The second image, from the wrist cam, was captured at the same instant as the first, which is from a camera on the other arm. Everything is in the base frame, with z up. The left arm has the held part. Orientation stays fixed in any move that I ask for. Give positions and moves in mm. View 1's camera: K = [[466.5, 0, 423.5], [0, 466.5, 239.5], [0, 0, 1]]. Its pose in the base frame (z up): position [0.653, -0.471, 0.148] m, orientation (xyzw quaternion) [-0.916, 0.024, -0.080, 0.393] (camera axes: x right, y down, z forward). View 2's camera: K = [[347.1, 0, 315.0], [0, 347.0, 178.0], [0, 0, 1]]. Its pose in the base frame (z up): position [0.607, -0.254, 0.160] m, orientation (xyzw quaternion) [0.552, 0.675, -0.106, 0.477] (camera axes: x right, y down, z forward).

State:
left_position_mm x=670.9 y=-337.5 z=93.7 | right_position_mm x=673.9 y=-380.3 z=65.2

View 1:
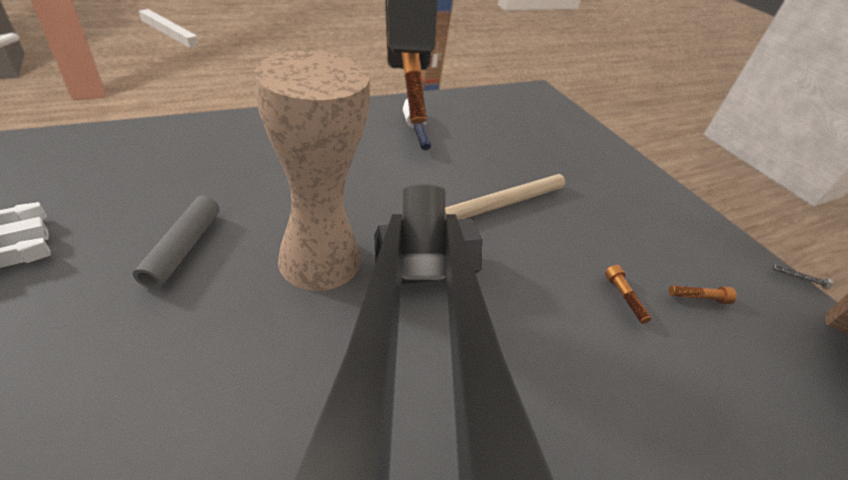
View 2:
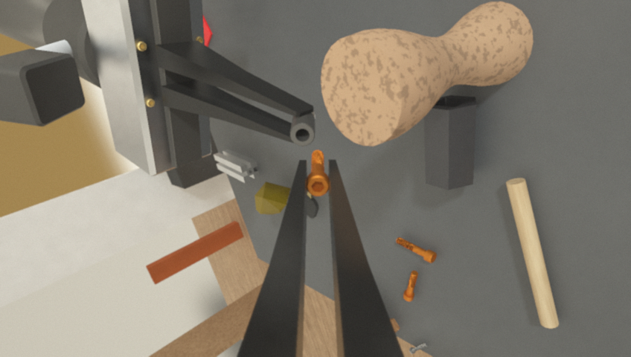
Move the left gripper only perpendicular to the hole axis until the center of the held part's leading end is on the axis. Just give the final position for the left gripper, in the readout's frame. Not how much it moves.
x=671.3 y=-342.0 z=99.0
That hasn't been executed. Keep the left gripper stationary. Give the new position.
x=670.9 y=-337.5 z=93.7
